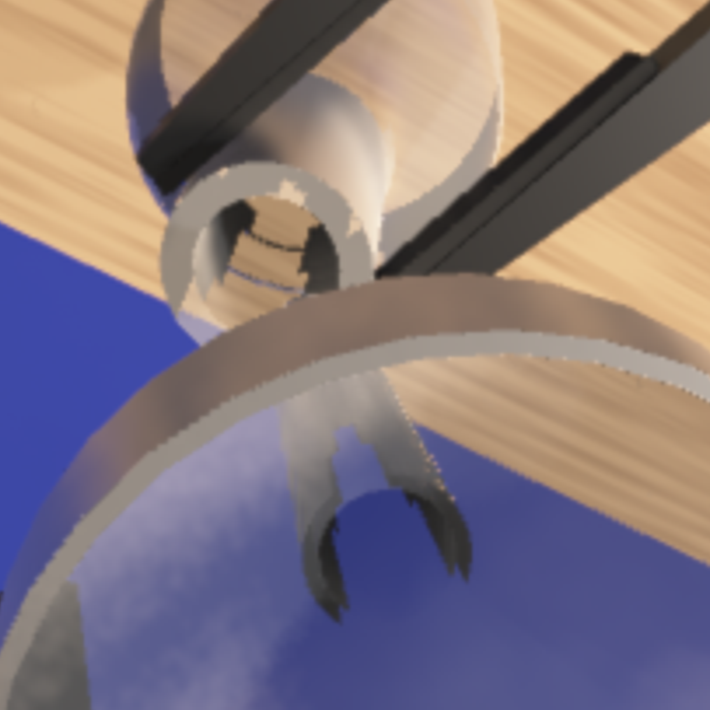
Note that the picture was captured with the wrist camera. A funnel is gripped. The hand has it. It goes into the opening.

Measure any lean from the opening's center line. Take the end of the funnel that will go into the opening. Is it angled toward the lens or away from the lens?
Away from the lens
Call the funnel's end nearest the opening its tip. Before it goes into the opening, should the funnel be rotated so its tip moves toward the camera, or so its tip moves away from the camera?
It should be rotated so its tip moves toward the camera.
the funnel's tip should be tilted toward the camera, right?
yes
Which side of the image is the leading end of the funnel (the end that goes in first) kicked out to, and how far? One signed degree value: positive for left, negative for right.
6.4°
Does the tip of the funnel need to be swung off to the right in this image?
Yes.
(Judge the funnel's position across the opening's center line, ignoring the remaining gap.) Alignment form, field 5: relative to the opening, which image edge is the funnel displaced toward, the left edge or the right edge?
Right edge
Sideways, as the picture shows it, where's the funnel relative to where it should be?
Too far right
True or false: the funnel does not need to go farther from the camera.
False
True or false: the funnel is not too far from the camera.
True
